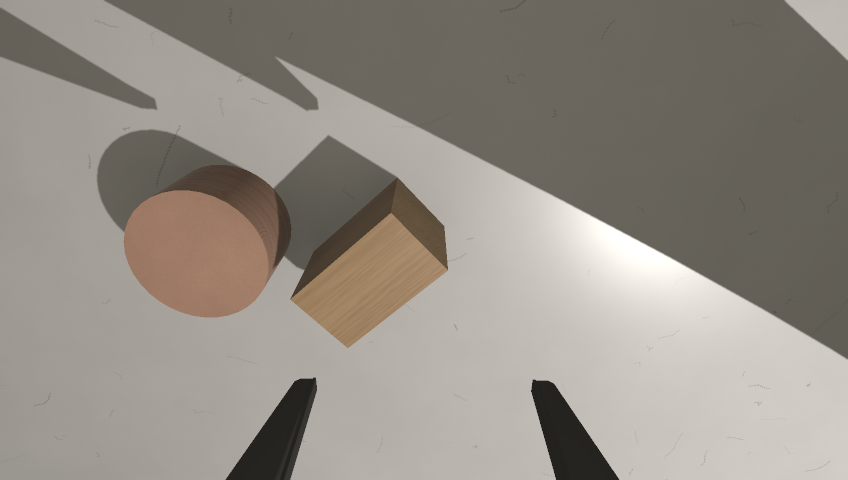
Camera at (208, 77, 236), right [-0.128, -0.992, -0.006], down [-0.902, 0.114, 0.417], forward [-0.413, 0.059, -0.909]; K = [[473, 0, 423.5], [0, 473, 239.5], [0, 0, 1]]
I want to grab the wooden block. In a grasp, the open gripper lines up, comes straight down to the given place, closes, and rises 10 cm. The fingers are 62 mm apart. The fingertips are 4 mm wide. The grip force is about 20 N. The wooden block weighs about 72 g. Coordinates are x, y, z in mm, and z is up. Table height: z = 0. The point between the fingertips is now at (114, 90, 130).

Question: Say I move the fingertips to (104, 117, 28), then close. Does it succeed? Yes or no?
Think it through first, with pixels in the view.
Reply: Open fingertips: (309, 262) and (435, 263)
Their height above the table: 28 mm
Way in: clear.
The fingers overlap it by 22 mm from their tips.
Width at the pads: 54 mm
Once gripped, the pads press on it about 25° from head-on.
Weight: about 72 g
Center of mass: (373, 259), 0 mm horizontally from the middle of where it's gripped
The pads can hold that.
Answer: Yes

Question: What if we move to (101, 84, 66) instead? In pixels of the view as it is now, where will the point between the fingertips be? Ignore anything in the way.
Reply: (441, 300)

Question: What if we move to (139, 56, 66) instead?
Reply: (504, 210)

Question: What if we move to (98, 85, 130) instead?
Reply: (446, 425)

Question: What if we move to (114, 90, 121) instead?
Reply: (424, 365)

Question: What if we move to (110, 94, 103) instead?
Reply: (412, 339)

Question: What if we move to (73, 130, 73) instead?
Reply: (346, 375)

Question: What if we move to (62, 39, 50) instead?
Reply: (544, 343)

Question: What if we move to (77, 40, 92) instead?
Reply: (564, 379)
